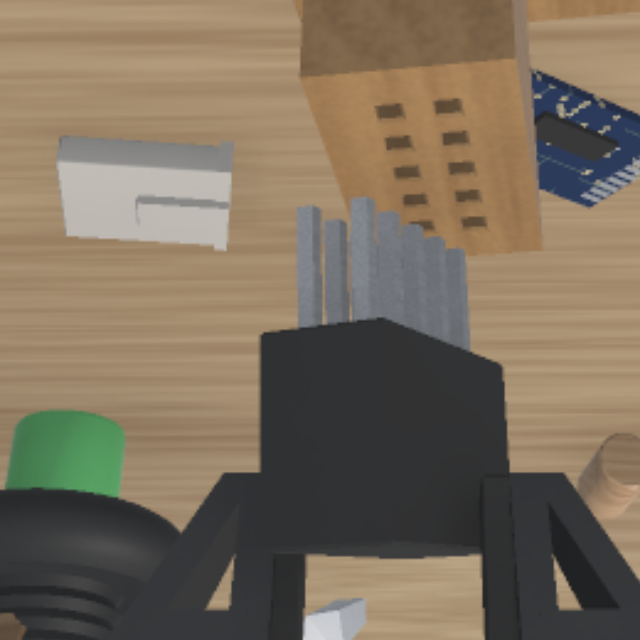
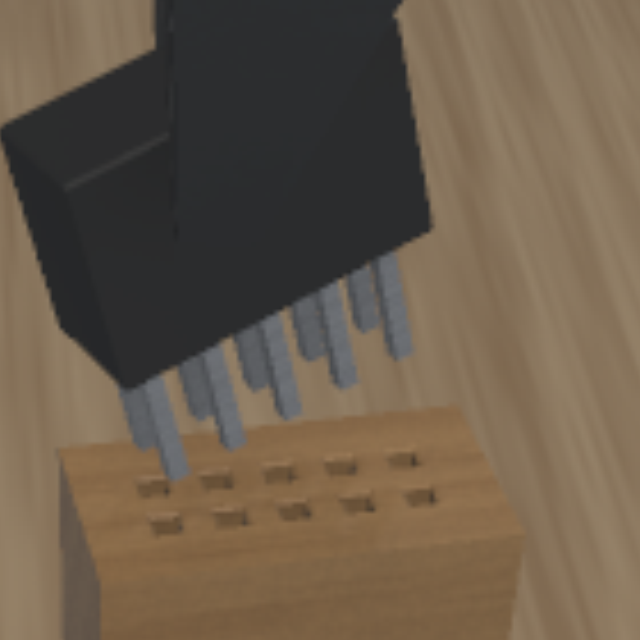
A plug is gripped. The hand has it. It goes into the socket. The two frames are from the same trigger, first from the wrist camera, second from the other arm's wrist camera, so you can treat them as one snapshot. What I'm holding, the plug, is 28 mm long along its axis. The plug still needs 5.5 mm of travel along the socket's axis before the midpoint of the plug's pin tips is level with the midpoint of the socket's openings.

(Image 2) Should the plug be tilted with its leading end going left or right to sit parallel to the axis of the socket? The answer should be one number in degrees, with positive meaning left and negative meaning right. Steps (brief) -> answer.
Leading end at [273, 398]
10 mm back along its center line: [247, 288]
If it were straight, that would be at [279, 281]
The difference has a component of 32.1 px left
At about 13.39 px/mm, that's 32.1 / 13.39 = 2.4 mm
Its rear end leans asin(2.4 / 10) = 14° that way, so its leading end points right
Answer: 14

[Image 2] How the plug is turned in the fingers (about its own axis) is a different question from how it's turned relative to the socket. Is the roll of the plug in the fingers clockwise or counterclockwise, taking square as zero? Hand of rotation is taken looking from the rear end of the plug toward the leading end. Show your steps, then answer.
Across its leading end, its midline runs from [153, 463] to [391, 334]
Square in the fingers, that would run from [137, 430] to [411, 365]
So it's rolled about 25° counterclockwise
Answer: Counterclockwise

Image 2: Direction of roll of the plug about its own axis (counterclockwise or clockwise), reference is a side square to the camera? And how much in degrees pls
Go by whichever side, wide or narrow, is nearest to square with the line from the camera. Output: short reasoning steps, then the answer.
Across its leading end, its midline runs from [153, 463] to [391, 334]
Square to the camera, that would run from [138, 434] to [410, 361]
So it's rolled about 22° counterclockwise
Answer: Counterclockwise, 22 degrees

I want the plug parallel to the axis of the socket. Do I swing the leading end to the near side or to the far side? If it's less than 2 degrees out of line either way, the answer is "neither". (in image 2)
Near side

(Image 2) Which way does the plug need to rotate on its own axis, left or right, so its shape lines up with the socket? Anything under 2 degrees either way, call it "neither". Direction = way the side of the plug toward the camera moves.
Left

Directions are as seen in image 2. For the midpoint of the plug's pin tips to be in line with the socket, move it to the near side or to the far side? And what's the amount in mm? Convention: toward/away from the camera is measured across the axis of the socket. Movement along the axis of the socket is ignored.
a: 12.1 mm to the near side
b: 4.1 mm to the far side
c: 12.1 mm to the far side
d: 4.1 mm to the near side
d

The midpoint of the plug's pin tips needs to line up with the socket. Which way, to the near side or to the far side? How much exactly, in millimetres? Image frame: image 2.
Near side, 4.1 mm

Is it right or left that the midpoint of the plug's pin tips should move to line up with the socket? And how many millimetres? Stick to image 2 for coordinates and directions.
Right, 1.5 mm

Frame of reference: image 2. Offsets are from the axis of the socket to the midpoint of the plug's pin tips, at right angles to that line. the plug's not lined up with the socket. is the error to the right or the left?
to the left
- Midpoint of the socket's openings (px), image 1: [432, 172]
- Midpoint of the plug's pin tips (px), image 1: [386, 230]
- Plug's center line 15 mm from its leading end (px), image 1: [392, 399]
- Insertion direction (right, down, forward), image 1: [0.00, -0.81, 0.58]
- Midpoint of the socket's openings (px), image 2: [287, 490]
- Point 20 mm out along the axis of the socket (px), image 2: [301, 256]
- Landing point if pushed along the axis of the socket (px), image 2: [270, 458]
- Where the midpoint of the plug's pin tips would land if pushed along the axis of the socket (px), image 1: [386, 177]
